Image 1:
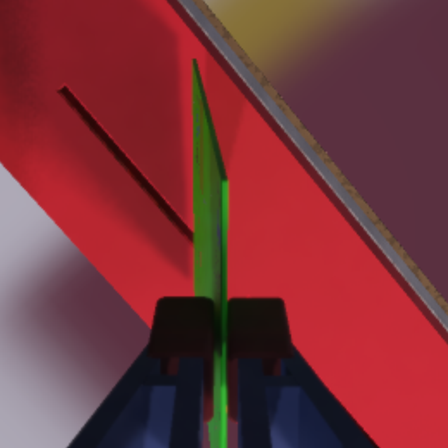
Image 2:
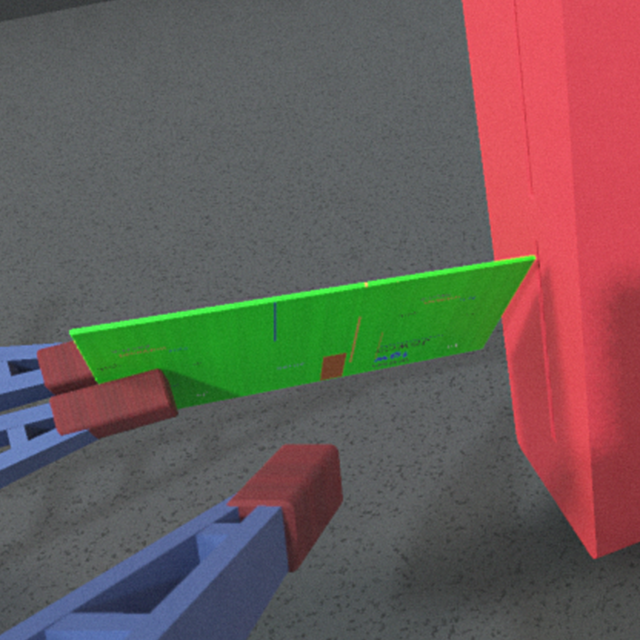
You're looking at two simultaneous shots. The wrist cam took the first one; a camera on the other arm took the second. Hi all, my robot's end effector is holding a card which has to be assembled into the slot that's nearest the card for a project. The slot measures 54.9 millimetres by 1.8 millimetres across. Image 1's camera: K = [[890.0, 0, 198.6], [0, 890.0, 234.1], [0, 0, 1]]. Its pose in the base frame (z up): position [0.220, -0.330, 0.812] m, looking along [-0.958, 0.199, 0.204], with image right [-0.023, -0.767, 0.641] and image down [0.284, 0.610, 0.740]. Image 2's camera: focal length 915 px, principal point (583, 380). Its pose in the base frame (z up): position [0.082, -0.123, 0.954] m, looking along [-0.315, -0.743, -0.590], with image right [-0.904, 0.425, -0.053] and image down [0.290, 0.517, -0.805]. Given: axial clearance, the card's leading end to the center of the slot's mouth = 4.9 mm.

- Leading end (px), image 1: (195, 179)
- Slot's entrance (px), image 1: (142, 180)
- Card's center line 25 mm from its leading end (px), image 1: (200, 217)
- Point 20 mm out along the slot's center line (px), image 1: (134, 202)
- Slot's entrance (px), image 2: (545, 347)
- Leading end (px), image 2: (506, 307)
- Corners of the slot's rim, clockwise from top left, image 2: (533, 241), (537, 244), (554, 438), (552, 434)
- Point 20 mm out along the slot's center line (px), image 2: (463, 372)
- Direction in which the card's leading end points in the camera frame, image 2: [0.91, -0.20, 0.37]
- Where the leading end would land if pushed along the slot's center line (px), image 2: (525, 301)
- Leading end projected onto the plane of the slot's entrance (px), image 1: (195, 174)
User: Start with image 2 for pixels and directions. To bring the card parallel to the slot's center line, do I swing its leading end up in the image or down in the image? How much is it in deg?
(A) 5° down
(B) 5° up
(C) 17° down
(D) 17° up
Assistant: B
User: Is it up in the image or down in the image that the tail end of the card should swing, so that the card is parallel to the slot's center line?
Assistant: Down
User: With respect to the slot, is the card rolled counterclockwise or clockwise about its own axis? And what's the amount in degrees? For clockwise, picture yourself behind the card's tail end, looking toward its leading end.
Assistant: Clockwise, 39°
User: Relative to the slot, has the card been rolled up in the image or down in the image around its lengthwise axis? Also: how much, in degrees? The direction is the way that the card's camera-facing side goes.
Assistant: Down, 39°
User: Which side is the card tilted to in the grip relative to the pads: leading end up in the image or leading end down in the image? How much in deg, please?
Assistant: Down, 4°
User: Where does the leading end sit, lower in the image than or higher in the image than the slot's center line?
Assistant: Higher
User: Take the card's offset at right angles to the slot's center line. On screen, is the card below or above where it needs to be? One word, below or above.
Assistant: above
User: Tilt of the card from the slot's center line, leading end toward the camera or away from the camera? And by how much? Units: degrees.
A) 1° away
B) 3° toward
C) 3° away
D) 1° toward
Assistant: C
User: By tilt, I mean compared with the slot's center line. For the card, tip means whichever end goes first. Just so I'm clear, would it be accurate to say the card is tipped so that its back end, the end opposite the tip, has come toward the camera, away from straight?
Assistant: Yes
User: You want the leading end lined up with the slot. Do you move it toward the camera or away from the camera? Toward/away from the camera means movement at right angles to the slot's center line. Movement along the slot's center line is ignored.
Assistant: Toward
